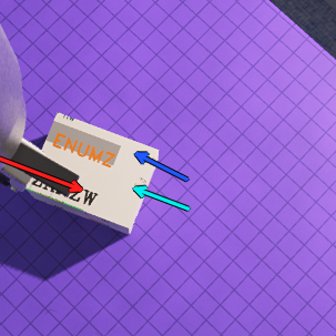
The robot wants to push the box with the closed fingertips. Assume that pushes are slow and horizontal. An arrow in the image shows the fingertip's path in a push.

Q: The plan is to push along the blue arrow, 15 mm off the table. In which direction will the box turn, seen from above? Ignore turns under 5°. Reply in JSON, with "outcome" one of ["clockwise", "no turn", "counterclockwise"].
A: {"outcome": "counterclockwise"}

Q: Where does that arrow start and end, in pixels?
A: From (186, 179) to (136, 154)
